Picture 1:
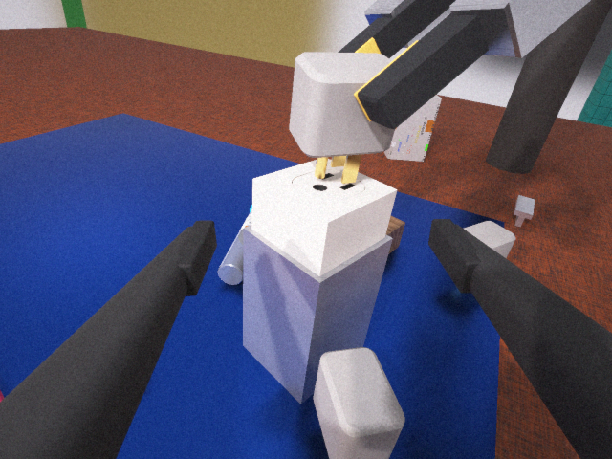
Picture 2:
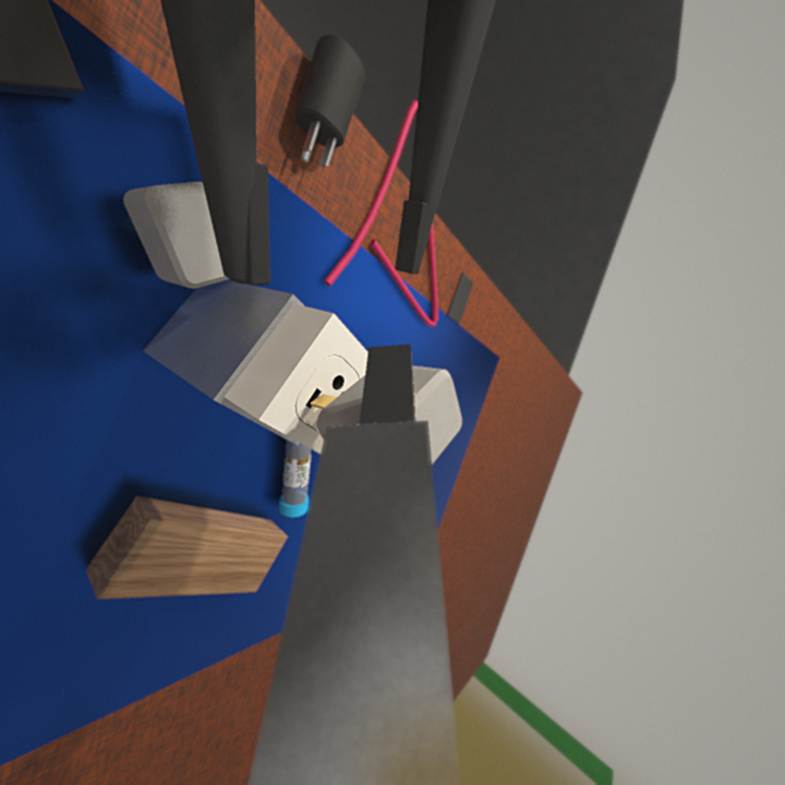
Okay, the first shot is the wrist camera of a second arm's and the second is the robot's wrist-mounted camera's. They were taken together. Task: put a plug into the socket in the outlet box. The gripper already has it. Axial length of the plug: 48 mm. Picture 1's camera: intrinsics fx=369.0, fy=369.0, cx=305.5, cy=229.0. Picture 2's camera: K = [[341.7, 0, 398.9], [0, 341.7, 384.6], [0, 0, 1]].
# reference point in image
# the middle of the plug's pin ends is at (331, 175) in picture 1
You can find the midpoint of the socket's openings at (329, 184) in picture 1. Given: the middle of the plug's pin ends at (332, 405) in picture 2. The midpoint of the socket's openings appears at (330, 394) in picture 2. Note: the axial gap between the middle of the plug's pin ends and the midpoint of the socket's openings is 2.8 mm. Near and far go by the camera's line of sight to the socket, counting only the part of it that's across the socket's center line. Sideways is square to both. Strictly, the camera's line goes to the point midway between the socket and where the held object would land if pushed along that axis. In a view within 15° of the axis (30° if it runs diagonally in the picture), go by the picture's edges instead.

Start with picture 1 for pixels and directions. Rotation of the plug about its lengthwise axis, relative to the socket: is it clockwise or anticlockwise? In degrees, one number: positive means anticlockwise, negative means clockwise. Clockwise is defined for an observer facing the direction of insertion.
-26
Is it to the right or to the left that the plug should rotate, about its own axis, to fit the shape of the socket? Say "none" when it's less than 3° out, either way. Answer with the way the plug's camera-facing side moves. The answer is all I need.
Right
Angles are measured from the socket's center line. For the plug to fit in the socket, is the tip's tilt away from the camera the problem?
Yes
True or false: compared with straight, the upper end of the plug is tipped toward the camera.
True
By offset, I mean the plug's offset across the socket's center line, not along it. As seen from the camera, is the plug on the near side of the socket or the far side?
far
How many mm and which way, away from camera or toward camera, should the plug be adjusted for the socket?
3.5 mm toward the camera.
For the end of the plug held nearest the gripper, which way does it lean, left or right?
right
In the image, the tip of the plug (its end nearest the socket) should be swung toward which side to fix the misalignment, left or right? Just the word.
right
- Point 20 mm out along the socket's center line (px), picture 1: (335, 139)
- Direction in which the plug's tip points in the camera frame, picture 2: [-0.75, -0.13, 0.65]
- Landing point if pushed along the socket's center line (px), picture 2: (328, 403)
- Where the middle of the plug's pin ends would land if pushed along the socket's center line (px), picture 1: (330, 181)
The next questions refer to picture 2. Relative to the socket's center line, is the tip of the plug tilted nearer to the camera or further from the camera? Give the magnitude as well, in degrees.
Further, 6°
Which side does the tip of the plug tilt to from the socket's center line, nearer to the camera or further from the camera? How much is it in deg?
Further, 6°
